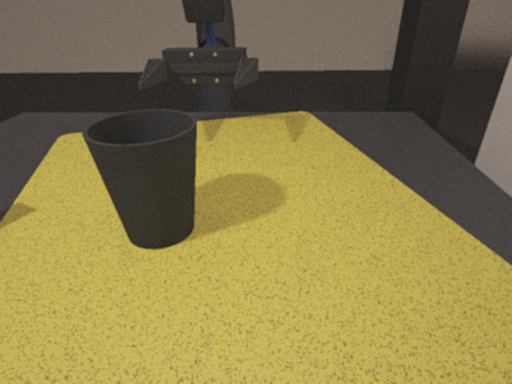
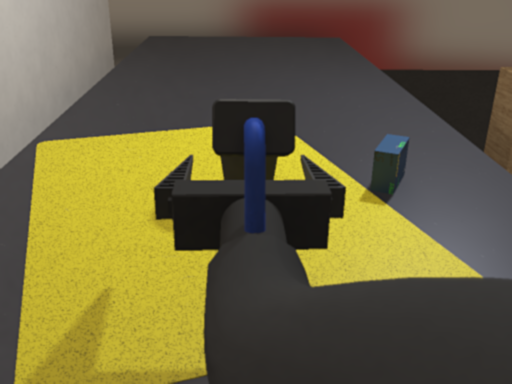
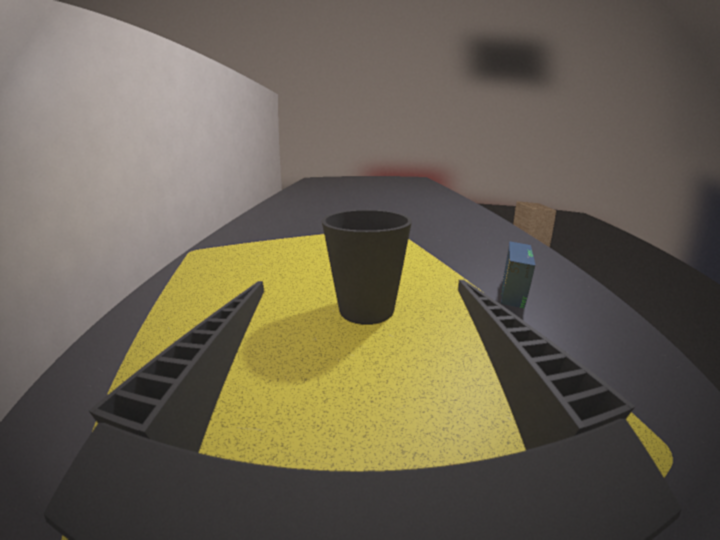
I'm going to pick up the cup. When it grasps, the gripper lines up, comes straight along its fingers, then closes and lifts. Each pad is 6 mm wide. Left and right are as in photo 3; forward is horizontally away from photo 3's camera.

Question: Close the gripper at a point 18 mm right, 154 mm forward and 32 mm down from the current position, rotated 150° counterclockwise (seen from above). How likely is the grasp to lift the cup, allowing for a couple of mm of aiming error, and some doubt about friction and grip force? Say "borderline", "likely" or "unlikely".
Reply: borderline
